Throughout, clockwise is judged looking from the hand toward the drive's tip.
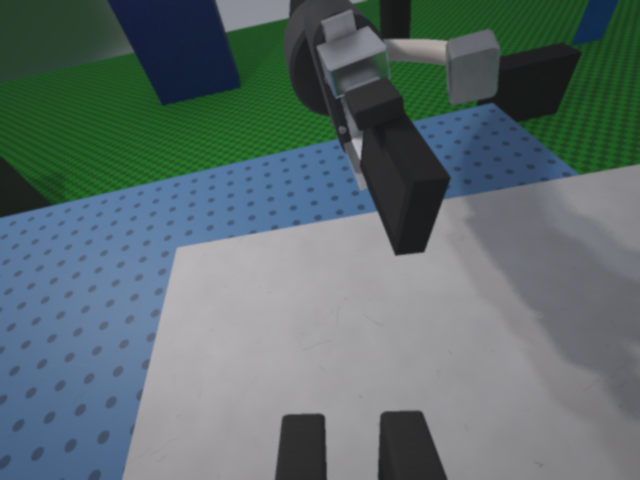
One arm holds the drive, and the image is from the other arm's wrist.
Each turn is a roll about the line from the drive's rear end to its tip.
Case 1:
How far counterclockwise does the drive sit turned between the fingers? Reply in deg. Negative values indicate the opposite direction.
16.7

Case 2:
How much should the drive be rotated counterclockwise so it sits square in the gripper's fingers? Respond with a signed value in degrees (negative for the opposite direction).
-16.7
